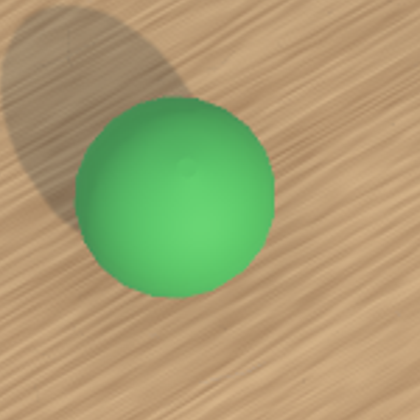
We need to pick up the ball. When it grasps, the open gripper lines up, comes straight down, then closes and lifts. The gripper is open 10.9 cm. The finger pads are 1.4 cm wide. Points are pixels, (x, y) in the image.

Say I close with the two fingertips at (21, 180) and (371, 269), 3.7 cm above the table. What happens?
It's held firmly, and lifts cleanly.
